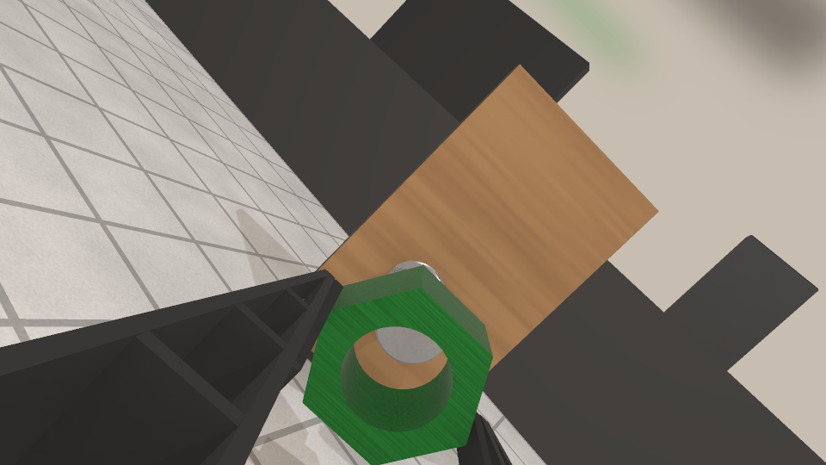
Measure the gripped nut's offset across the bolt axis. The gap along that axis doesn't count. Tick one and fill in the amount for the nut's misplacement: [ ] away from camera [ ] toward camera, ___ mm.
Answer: Toward camera, 2.2 mm
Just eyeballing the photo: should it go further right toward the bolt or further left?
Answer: It should go further right.
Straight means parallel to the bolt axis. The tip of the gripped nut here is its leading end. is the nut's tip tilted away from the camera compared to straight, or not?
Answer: no
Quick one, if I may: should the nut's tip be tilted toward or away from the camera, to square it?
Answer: Away
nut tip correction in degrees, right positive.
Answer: -2
